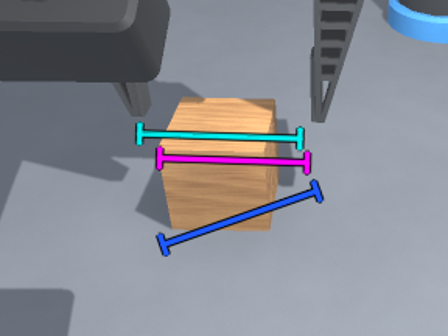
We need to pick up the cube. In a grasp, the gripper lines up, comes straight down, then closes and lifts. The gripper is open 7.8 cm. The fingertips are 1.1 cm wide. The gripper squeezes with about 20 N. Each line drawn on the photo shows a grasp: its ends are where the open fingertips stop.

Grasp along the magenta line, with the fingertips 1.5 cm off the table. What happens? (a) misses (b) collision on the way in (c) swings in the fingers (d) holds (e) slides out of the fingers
d
